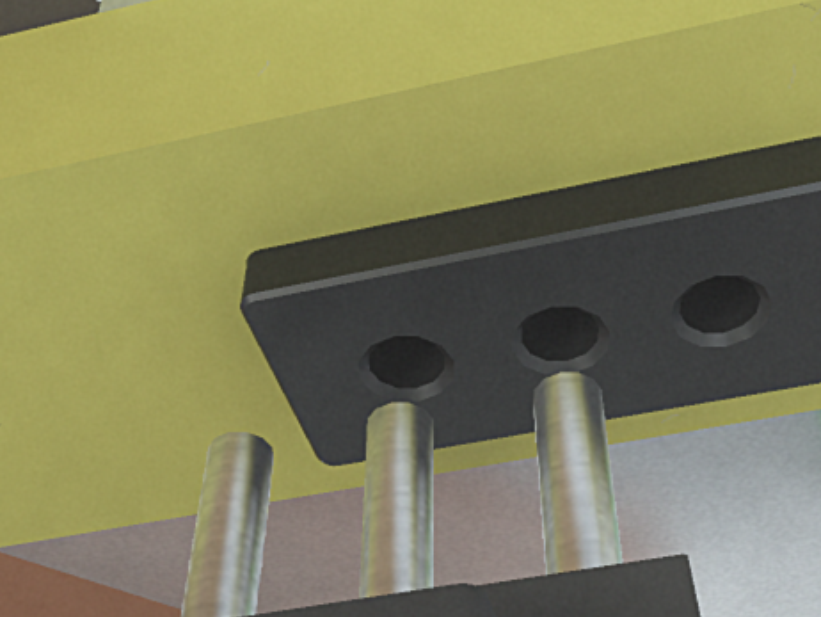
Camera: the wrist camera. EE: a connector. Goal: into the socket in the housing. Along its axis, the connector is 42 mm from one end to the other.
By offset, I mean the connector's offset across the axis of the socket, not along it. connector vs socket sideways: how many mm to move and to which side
11.9 mm, right
